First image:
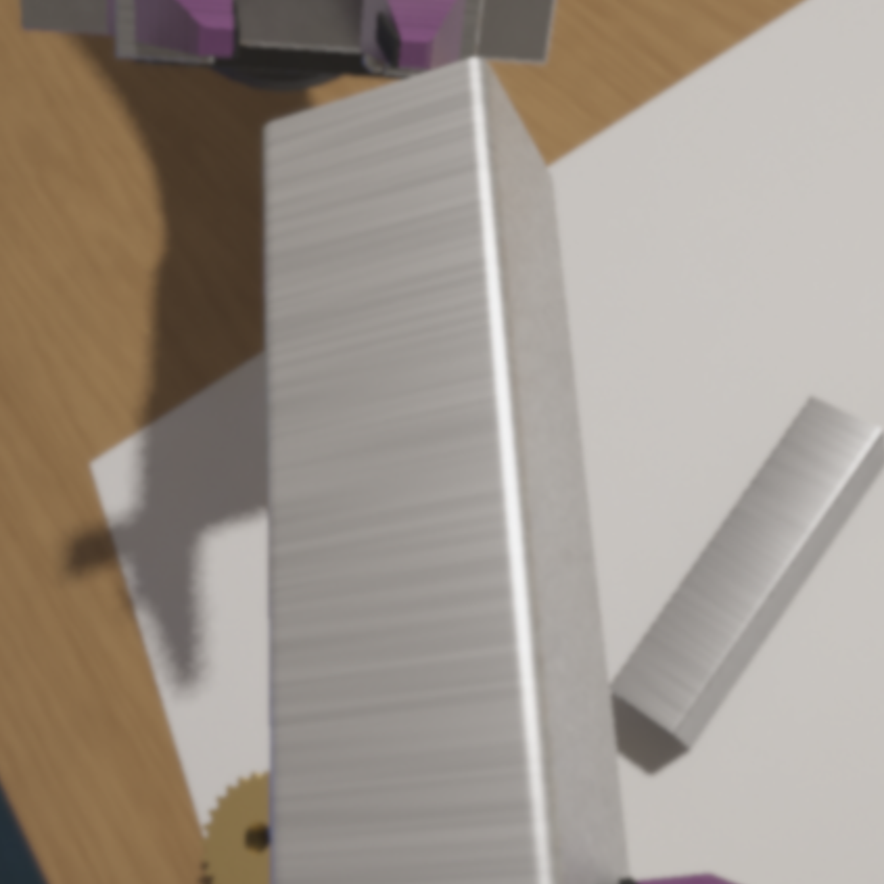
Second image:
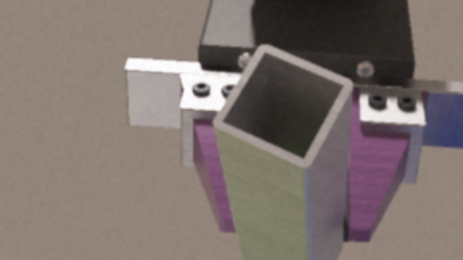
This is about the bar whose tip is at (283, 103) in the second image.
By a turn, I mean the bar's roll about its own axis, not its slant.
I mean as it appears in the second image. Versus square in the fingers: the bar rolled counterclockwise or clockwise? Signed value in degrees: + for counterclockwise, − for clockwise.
-23
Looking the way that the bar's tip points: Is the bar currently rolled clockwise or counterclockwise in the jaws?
counterclockwise
